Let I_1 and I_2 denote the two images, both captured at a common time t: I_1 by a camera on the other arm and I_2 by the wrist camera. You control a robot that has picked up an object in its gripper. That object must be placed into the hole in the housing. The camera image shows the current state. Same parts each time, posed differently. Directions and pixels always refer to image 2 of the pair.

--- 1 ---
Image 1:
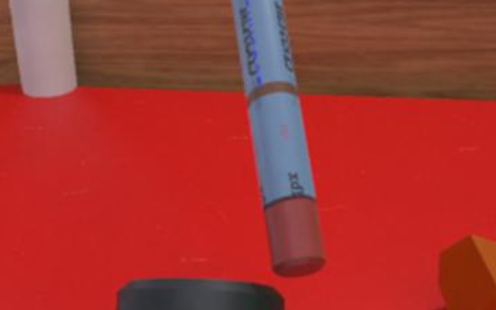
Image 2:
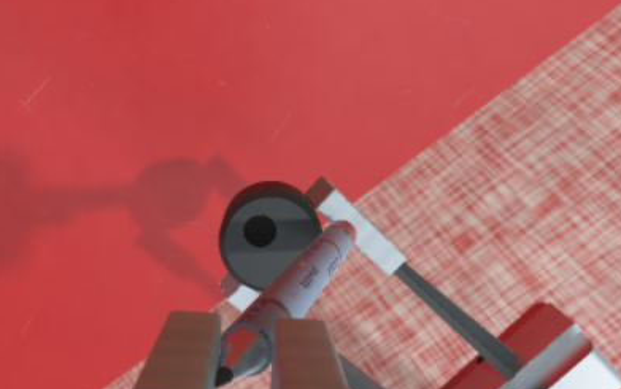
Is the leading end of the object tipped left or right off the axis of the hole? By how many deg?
14° right

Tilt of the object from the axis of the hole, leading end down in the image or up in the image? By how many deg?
1° down

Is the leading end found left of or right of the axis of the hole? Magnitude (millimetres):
27.4 mm right

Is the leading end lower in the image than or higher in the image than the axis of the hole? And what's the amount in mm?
0.6 mm lower
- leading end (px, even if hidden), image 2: x=341, y=234

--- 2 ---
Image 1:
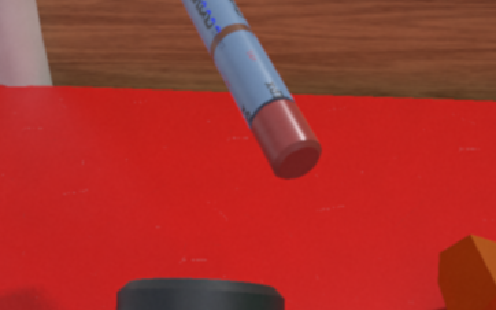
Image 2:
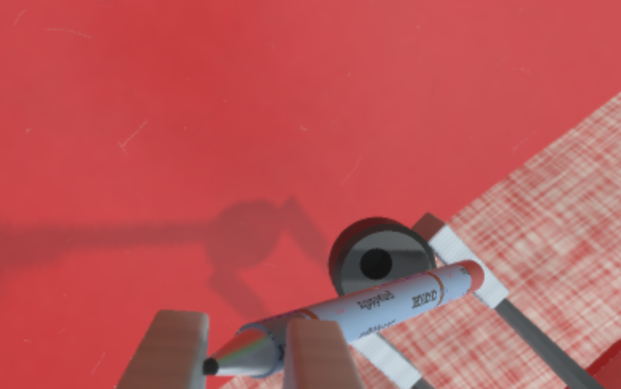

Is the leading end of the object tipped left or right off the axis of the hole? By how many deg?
34° right

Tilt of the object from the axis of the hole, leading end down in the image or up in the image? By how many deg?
2° down

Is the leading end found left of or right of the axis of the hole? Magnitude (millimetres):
25.4 mm right

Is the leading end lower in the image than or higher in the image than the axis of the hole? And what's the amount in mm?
0.6 mm higher
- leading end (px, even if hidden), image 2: x=468, y=275

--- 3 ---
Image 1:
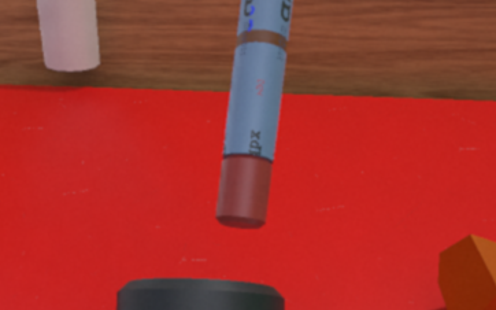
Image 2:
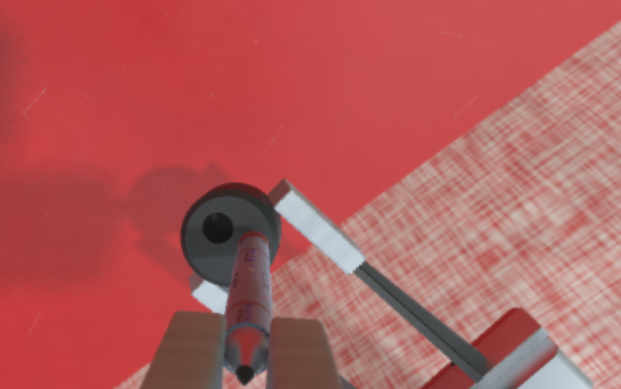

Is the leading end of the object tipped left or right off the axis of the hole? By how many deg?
5° left

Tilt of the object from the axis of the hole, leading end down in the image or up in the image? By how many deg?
2° down

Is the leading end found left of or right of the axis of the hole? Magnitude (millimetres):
14.0 mm right

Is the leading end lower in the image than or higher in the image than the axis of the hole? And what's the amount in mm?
3.7 mm lower
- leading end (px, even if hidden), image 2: x=253, y=245

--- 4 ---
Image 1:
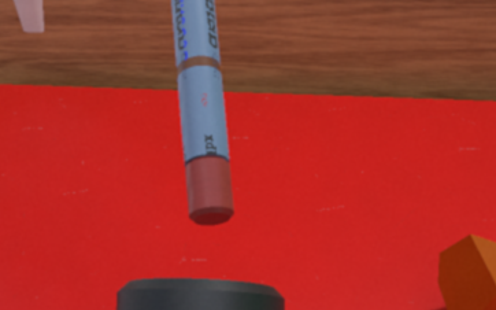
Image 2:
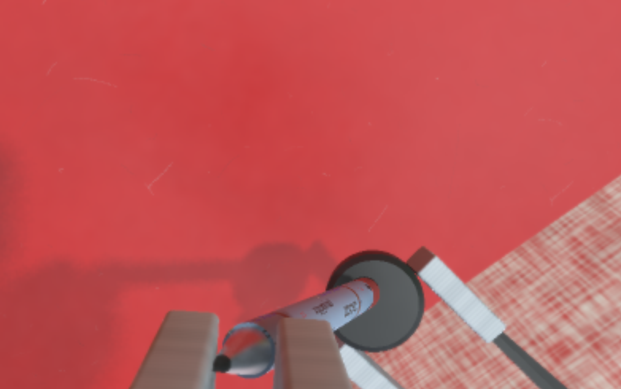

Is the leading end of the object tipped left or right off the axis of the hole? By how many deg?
11° right

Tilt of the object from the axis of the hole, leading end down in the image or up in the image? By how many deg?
1° down

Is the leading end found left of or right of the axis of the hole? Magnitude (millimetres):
0.1 mm right

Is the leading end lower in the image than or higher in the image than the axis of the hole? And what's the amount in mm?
1.6 mm higher
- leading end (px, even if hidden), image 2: x=364, y=293

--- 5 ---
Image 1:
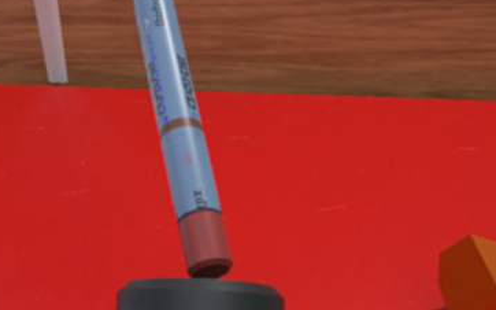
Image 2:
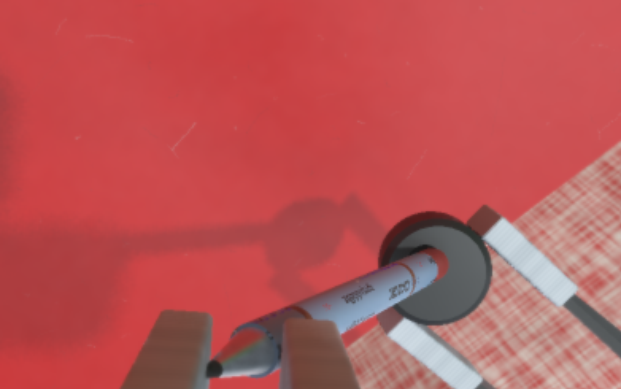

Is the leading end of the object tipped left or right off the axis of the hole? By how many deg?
22° right

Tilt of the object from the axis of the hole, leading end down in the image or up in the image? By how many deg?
1° down

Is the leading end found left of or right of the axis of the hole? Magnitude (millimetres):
2.4 mm right

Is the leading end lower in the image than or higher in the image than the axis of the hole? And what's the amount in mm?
0.1 mm lower
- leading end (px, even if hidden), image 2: x=433, y=263

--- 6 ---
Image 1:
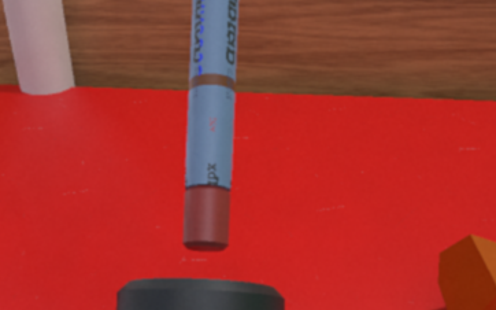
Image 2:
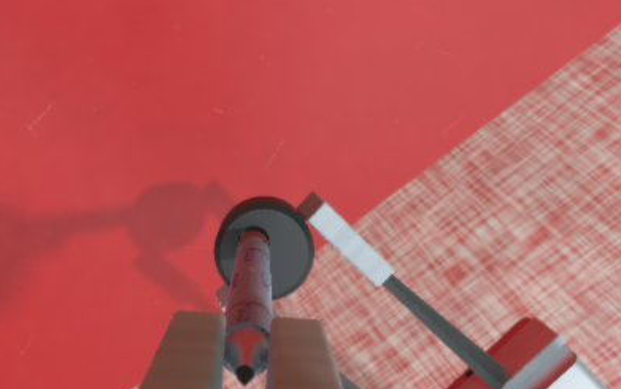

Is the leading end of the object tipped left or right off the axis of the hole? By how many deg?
0°

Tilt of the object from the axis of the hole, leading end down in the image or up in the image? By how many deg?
0°

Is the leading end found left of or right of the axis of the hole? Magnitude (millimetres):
0.0 mm

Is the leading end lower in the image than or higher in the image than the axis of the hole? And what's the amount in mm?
0.0 mm
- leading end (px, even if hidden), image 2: x=253, y=245
